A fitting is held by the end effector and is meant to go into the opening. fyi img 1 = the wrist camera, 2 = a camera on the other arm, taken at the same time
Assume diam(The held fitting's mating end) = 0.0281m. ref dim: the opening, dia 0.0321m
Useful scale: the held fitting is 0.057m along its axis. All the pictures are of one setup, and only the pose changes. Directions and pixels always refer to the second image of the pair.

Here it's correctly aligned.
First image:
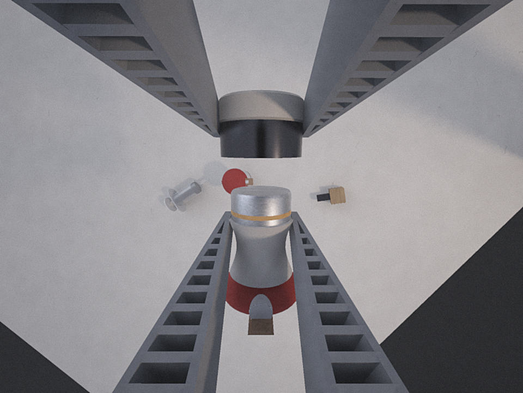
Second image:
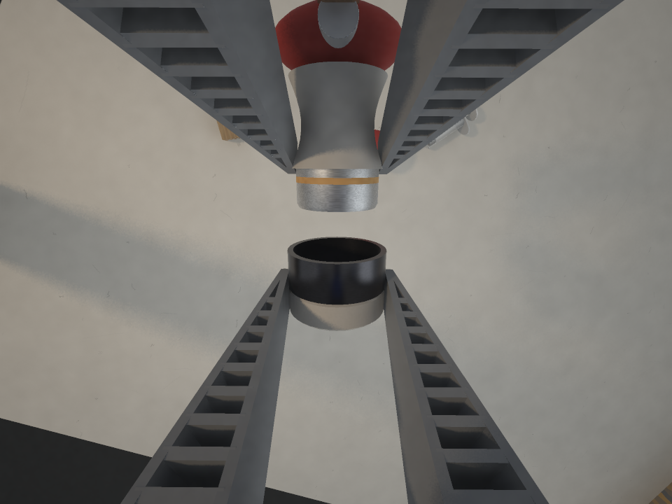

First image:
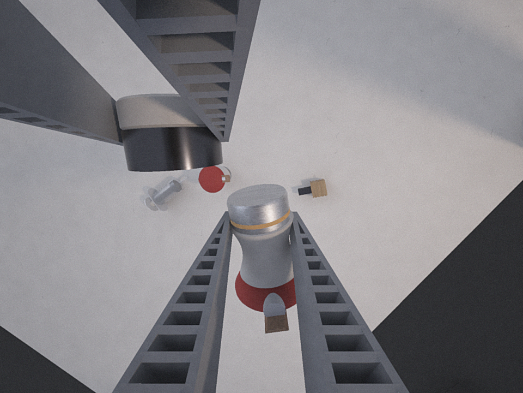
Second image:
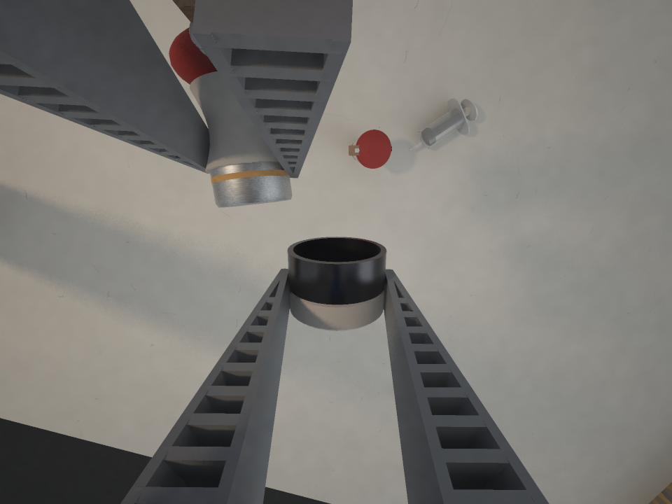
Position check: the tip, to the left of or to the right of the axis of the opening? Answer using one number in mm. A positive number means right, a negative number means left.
-29.5
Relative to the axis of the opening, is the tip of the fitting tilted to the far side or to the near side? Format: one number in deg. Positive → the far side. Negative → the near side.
-8
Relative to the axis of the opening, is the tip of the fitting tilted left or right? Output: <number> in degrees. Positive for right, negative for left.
+6
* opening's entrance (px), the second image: (337, 248)

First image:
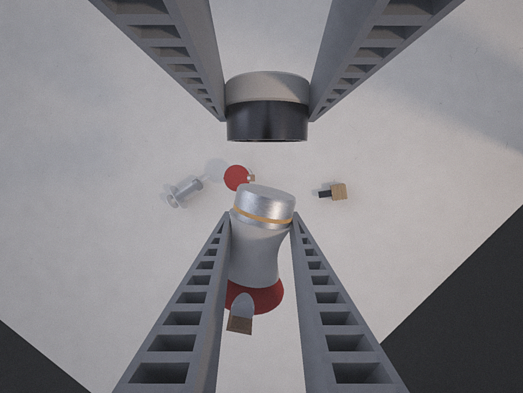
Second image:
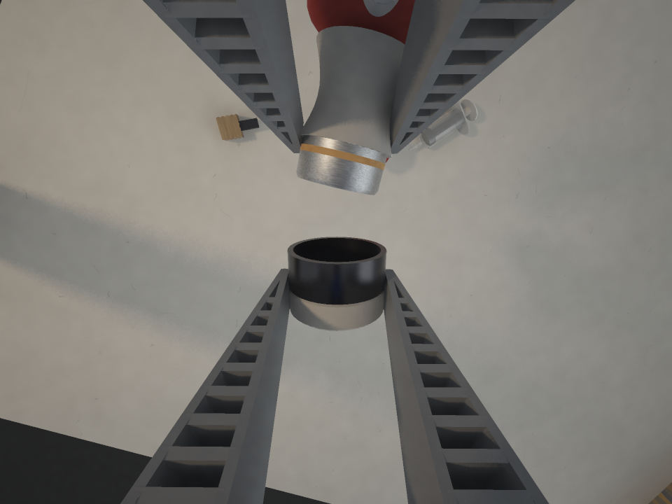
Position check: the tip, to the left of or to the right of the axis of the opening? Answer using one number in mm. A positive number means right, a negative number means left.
-0.3
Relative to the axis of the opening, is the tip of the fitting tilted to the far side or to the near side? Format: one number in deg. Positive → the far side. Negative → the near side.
-1
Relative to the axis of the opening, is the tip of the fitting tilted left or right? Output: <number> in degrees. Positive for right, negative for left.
-13
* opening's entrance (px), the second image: (337, 248)
